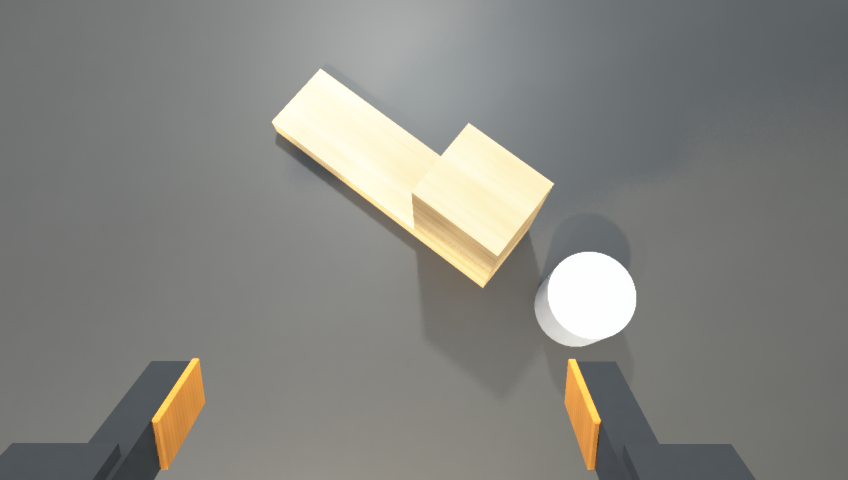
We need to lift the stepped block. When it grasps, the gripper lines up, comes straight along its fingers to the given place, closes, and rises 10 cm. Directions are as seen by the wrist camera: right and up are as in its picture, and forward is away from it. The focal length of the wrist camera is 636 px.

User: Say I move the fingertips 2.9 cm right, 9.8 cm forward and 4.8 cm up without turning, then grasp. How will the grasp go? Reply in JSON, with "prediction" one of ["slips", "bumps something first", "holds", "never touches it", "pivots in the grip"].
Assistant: {"prediction": "holds"}

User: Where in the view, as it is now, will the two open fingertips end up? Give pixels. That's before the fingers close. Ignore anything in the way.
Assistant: (366, 200) and (584, 200)

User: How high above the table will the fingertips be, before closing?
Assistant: 3.8 cm

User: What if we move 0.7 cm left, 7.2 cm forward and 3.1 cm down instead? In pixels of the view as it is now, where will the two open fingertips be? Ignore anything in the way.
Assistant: (254, 423) and (498, 423)

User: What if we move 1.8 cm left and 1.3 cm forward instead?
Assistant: (149, 368) and (482, 369)

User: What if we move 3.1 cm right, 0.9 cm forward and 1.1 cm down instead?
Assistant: (342, 415) and (684, 415)

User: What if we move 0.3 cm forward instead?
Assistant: (207, 377) and (562, 377)

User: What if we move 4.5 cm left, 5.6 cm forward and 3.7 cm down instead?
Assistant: (123, 456) and (386, 457)

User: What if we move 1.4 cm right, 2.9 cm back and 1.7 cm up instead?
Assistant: (221, 325) and (675, 326)

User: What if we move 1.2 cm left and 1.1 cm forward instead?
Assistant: (168, 370) and (506, 371)
